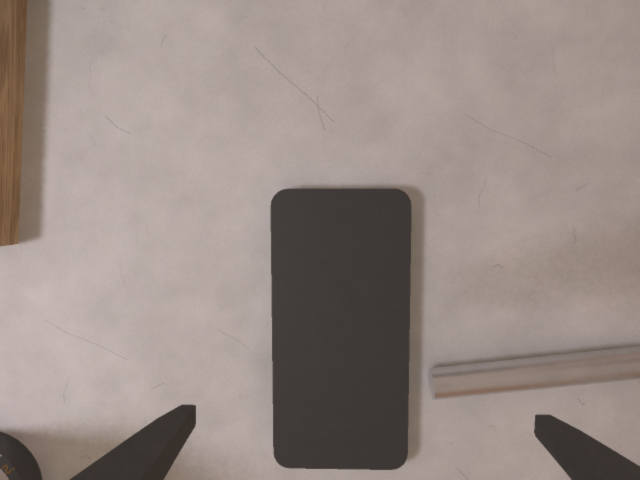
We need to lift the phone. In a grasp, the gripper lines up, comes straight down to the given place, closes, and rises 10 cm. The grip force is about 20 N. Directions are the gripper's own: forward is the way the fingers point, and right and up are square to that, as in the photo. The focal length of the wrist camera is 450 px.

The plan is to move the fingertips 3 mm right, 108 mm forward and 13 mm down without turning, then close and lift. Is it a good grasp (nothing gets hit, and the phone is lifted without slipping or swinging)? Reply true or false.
false

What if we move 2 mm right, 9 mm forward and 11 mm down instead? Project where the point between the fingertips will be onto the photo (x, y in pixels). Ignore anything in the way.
(366, 440)

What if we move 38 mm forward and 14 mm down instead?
(356, 405)
